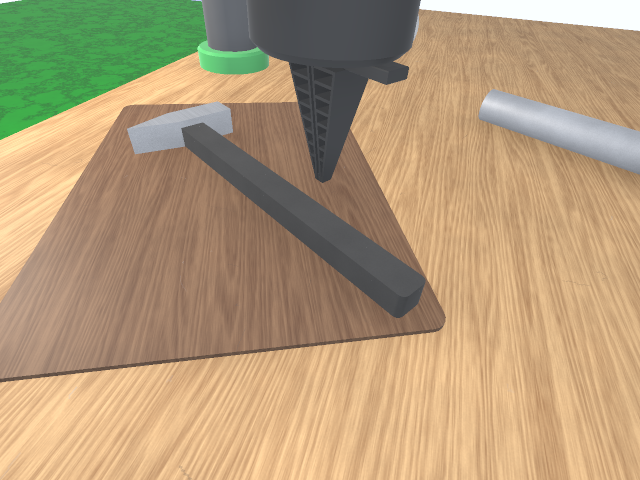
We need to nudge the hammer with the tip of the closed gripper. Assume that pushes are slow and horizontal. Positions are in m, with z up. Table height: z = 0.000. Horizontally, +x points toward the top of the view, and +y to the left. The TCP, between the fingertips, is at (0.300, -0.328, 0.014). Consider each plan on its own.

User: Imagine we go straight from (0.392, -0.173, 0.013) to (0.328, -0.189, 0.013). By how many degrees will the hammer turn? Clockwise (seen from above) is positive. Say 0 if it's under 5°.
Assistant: -19

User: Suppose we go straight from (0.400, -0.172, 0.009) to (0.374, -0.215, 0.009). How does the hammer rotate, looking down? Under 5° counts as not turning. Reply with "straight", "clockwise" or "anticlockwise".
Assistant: straight
